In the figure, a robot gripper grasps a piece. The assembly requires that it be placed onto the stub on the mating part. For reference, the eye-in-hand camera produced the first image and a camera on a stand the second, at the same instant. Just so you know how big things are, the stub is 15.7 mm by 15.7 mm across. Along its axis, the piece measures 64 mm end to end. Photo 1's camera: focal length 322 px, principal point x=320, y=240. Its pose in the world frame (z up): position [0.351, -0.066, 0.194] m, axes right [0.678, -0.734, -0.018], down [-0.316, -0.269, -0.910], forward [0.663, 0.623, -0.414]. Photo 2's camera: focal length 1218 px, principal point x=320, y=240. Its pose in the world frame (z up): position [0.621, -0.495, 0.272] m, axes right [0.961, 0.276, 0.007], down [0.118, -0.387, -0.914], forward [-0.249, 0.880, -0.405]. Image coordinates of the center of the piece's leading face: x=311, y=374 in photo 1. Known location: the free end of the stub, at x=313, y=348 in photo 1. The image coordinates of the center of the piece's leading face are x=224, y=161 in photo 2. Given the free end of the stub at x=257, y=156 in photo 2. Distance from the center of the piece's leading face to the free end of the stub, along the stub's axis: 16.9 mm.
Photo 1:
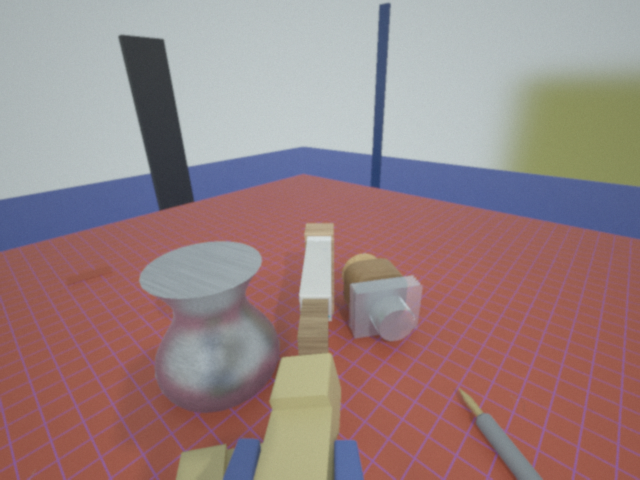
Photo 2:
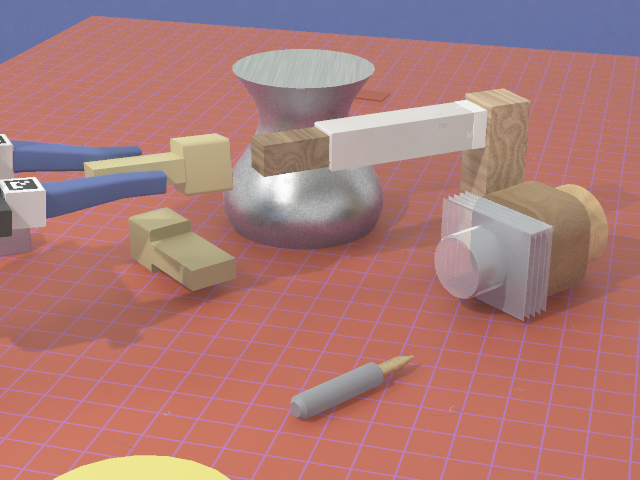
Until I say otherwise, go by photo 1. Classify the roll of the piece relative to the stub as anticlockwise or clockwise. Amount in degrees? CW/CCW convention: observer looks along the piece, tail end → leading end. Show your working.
Across its leading end, its midline runs from x=287, y=376 to x=336, y=372
Matched to the stub, that would run from x=286, y=372 to x=337, y=376
So it's rolled about 12° anticlockwise
=> 12° anticlockwise
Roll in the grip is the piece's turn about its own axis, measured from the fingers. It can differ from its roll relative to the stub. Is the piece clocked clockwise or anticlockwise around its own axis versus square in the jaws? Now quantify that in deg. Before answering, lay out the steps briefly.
Across its leading end, its midline runs from x=287, y=376 to x=336, y=372
Square in the fingers, that would run from x=286, y=372 to x=337, y=376
So it's rolled about 12° anticlockwise
=> 12° anticlockwise
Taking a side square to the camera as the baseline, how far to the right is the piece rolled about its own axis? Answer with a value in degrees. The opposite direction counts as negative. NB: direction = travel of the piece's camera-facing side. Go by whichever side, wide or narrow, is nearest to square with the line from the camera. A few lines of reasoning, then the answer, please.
Across its leading end, its midline runs from x=287, y=376 to x=336, y=372
Square to the camera, that would run from x=286, y=369 to x=337, y=378
So it's rolled about 20° to the left
=> -20
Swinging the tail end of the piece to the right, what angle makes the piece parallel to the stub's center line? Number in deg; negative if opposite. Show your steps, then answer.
Leading end at x=311, y=374
30 mm back along its center line: x=301, y=435
If it were straight, that would be at x=307, y=435
The difference has a component of 6.0 px to the left
At about 2.57 px/mm, that's 6.0 / 2.57 = 2.3 mm
Its tail end leans asin(2.3 / 30) = 4° that way, so its leading end points to the right
=> 4
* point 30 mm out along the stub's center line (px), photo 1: x=310, y=398
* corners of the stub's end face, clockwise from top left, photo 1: x=297, y=337, x=328, y=337, x=328, y=360, x=298, y=360
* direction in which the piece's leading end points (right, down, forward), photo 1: [0.10, -0.42, 0.90]
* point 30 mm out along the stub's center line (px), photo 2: x=198, y=165
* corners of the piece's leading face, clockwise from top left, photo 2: x=215, y=132, x=229, y=138, x=233, y=190, x=219, y=182
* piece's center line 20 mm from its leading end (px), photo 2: x=183, y=166
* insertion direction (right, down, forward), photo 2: [0.90, -0.17, 0.39]
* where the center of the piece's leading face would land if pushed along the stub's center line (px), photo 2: x=257, y=156
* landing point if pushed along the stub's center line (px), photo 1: x=313, y=348
